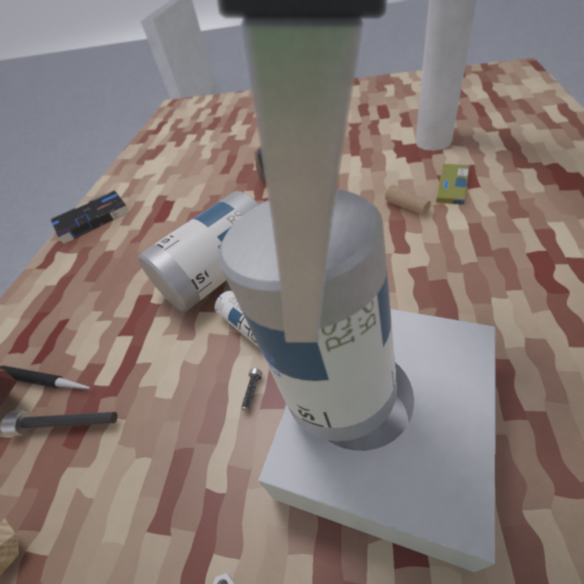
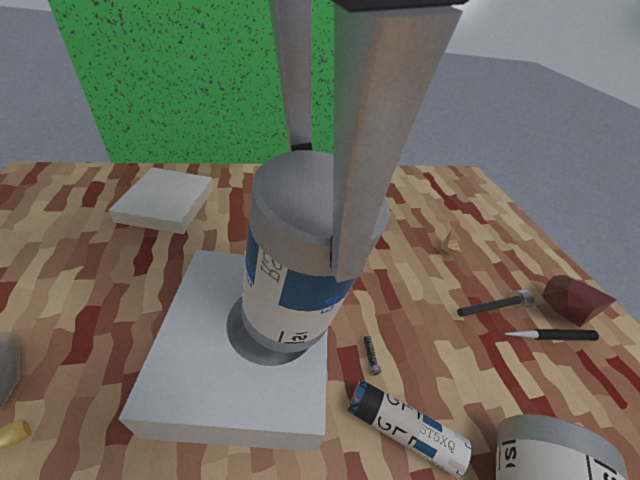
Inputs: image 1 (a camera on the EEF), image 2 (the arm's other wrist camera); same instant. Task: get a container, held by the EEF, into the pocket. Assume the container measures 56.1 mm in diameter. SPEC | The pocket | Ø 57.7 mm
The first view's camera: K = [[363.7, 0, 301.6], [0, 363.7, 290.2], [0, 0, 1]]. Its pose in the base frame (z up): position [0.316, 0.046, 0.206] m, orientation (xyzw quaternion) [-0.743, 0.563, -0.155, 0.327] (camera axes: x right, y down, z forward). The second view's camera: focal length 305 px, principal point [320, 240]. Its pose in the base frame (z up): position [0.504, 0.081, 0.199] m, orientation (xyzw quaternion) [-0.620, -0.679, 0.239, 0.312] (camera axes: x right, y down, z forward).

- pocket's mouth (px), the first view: [357, 394]
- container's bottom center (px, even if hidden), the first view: [340, 388]
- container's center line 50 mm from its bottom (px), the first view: [323, 324]
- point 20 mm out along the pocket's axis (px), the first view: [356, 376]
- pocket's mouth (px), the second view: [273, 321]
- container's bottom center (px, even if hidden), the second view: [286, 309]
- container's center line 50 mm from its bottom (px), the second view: [301, 262]
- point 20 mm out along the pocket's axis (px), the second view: [273, 303]
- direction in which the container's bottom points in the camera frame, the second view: [-0.23, 0.65, 0.73]
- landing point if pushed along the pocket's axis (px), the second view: [285, 317]
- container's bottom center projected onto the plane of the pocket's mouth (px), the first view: [341, 397]
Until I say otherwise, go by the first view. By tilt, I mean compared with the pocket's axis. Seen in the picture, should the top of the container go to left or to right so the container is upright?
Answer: right
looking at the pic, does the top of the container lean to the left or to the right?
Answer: left
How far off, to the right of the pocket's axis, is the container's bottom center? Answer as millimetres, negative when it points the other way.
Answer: -8.4
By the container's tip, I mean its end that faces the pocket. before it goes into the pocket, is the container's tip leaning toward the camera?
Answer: yes
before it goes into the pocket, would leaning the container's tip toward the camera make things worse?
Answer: yes
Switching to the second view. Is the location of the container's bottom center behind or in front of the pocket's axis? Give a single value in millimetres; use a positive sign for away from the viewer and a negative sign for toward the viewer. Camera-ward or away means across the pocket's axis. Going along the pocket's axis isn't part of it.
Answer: 3.1
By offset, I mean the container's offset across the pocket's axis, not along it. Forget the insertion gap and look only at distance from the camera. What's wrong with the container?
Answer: Too far from the camera.
